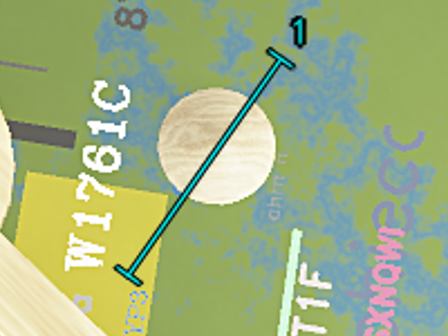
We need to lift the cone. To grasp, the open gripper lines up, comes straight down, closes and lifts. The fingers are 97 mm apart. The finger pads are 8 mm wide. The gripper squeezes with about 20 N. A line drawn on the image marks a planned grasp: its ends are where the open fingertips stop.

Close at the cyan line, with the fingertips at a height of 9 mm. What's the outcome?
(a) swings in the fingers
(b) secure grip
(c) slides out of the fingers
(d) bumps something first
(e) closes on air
c
